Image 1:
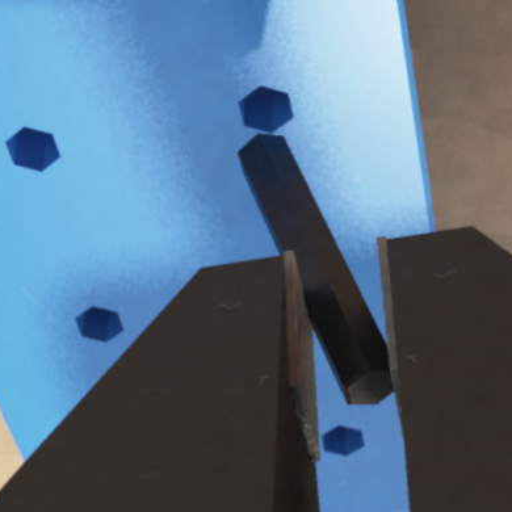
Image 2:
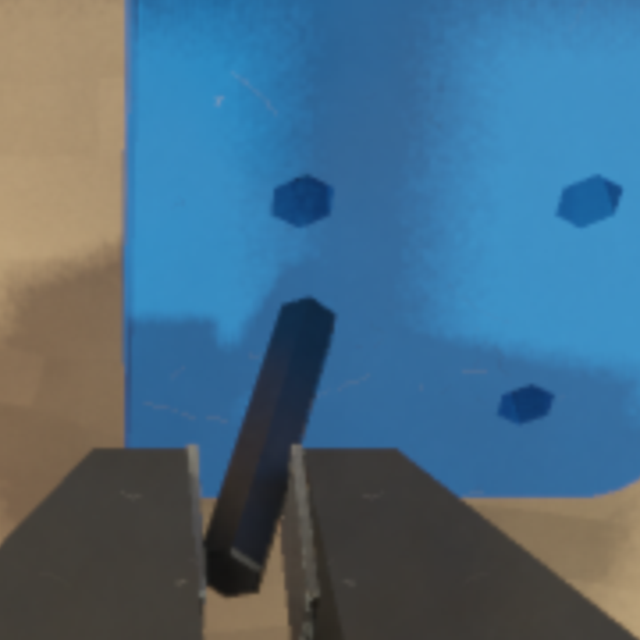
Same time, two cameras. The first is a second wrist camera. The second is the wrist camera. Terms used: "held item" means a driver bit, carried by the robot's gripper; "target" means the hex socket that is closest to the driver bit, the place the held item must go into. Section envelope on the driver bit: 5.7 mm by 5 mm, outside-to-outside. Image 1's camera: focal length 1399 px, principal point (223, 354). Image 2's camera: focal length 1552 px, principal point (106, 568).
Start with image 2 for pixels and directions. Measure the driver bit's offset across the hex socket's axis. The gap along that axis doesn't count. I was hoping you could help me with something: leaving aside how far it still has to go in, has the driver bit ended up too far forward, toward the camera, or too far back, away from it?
back
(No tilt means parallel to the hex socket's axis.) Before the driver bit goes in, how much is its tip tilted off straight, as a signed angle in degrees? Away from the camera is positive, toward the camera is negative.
+9°
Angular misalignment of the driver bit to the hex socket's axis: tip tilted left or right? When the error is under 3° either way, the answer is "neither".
right
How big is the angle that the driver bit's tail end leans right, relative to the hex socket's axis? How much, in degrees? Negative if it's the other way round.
-14
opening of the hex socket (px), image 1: (266, 109)
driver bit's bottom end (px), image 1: (261, 152)
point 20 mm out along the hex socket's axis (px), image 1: (267, 225)
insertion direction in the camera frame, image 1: [0.02, -0.70, 0.71]
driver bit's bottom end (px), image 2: (307, 319)
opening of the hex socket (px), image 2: (302, 201)
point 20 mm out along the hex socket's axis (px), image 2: (320, 354)
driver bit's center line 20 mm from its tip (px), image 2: (262, 464)
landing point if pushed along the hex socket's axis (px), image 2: (297, 229)
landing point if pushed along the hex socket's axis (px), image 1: (261, 84)
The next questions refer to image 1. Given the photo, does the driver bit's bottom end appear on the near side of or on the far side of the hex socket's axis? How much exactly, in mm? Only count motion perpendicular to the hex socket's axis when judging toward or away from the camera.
3 mm to the near side
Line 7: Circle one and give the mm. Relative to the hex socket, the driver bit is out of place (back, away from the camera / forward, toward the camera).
Forward, toward the camera, 3 mm
